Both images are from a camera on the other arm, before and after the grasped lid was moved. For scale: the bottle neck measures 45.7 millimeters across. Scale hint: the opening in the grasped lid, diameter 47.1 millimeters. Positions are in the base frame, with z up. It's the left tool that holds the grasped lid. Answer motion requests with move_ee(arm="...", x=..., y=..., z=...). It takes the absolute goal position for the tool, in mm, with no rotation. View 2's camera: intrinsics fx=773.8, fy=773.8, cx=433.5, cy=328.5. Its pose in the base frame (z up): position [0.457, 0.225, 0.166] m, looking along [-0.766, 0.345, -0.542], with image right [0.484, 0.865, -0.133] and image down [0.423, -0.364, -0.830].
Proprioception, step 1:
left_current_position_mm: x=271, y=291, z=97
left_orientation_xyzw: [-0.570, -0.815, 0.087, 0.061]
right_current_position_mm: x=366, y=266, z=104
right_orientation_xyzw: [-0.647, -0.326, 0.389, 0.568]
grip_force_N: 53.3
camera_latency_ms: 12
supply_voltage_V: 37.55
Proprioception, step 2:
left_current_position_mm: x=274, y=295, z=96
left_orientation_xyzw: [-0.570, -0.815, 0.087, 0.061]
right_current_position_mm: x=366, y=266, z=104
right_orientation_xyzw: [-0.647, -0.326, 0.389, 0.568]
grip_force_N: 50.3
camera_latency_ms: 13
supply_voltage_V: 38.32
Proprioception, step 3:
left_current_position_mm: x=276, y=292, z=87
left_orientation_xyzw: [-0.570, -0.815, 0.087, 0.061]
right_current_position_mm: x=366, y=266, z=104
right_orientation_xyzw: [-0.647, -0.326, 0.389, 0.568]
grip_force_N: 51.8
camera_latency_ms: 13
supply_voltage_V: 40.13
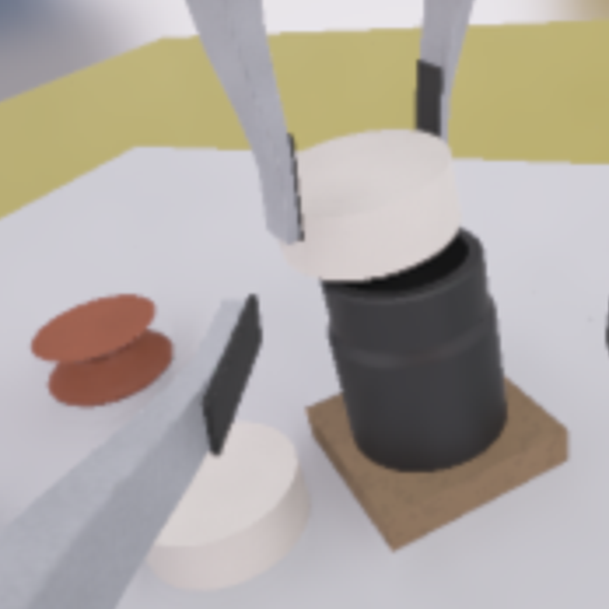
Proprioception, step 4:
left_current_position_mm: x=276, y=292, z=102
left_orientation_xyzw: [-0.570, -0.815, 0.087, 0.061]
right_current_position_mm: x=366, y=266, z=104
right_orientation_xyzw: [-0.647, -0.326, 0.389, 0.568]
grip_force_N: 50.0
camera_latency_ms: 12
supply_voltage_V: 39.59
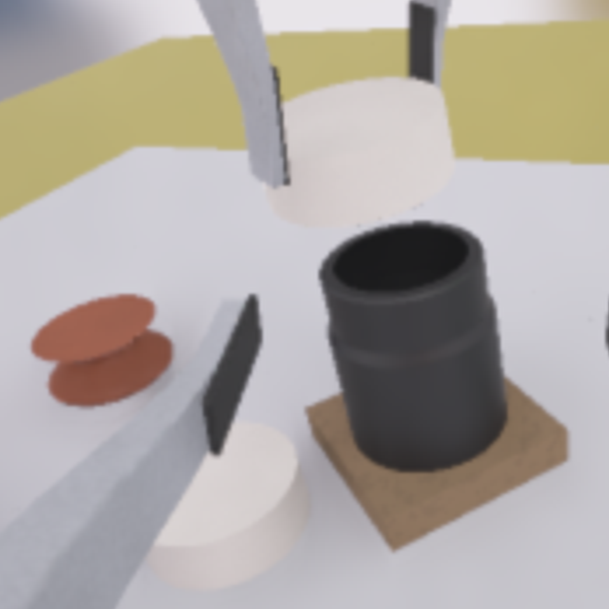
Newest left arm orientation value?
[-0.570, -0.815, 0.087, 0.061]
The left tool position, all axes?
x=276, y=292, z=102
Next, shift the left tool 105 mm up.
move_ee(arm="left", x=276, y=292, z=207)
